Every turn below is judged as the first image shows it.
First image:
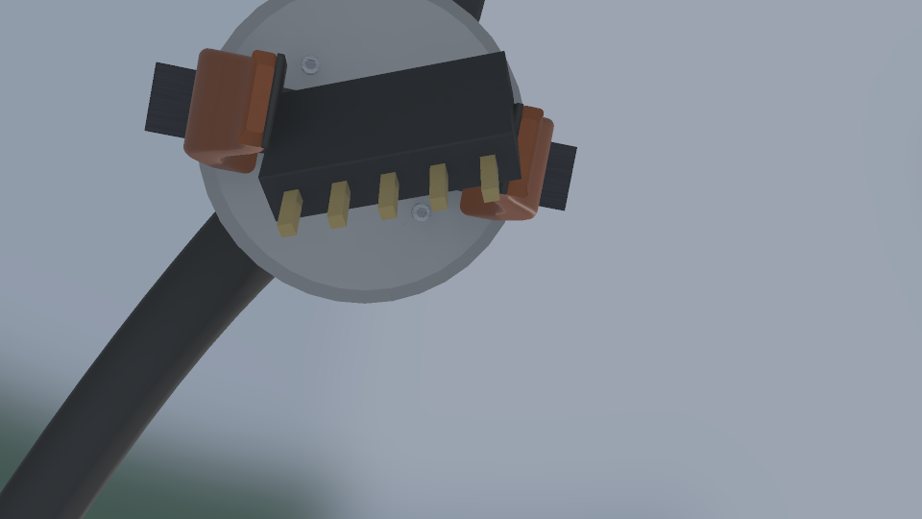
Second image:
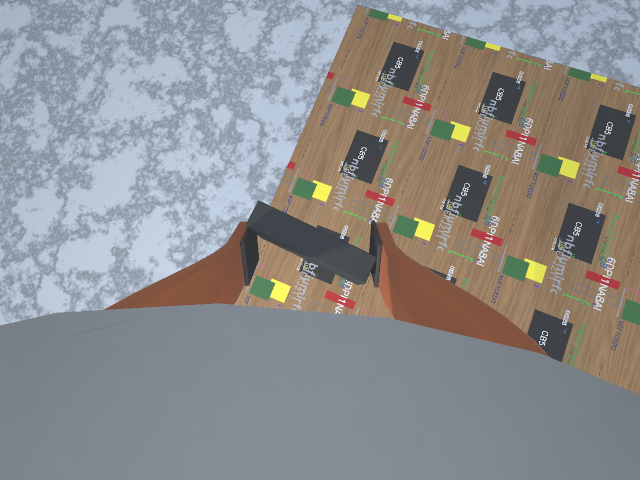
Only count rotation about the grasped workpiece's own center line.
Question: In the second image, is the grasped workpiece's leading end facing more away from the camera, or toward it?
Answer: Away
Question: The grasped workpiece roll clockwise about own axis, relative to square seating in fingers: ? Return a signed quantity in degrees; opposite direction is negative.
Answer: -25
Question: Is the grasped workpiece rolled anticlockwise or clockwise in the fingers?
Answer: Anticlockwise
